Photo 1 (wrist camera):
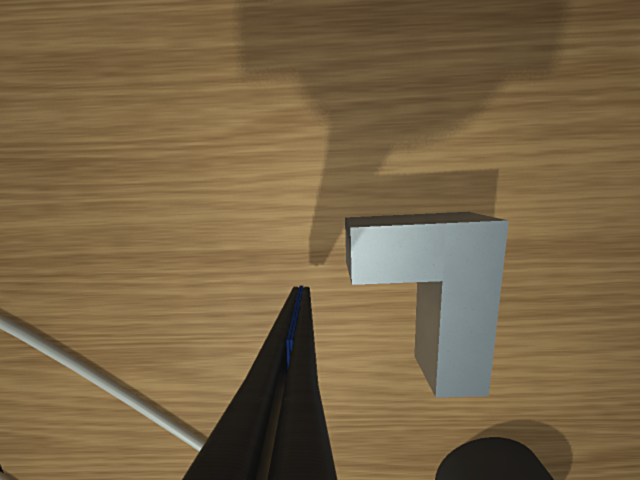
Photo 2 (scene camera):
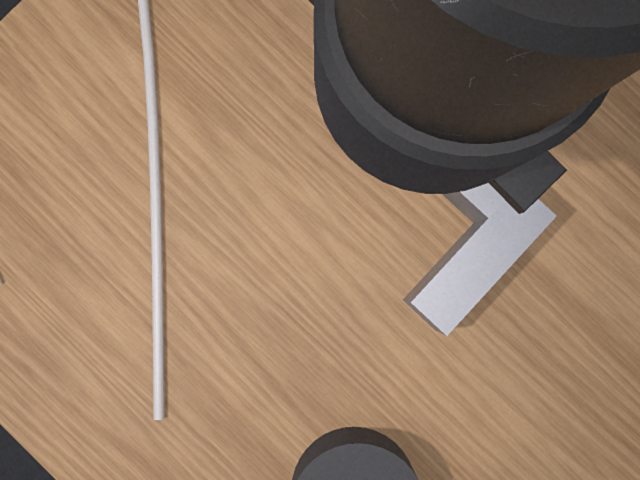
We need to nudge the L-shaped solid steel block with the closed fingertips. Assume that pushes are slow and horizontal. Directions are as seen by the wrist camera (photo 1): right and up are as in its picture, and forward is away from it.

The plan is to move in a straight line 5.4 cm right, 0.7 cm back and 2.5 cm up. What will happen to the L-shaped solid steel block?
It slides, and turns clockwise by about 30° (seen from above).

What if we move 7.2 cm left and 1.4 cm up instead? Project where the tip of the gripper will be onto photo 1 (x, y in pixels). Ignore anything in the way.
[145, 270]
